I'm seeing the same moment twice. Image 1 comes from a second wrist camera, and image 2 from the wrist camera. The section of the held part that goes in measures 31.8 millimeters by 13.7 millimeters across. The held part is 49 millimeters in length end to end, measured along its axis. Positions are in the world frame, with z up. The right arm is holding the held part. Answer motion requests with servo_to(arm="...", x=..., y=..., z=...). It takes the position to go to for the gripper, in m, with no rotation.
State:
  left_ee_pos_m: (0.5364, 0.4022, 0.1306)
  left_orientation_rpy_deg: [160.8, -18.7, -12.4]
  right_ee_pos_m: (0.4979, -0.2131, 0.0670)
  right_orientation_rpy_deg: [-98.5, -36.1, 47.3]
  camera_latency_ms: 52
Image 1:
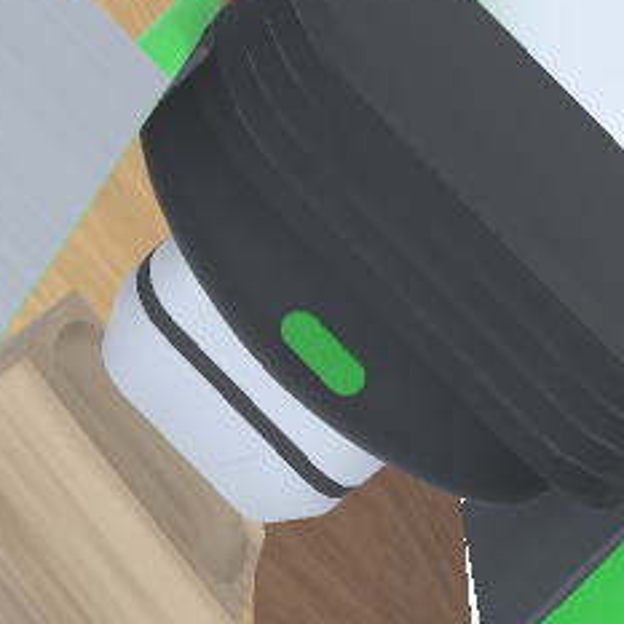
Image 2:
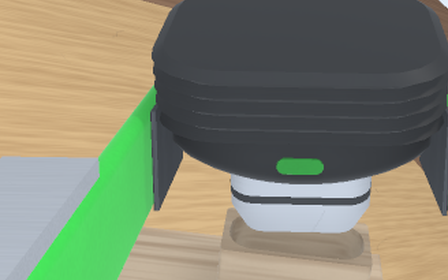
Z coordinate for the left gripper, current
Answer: 0.1306
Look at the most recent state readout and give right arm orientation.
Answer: [-98.5, -36.1, 47.3]
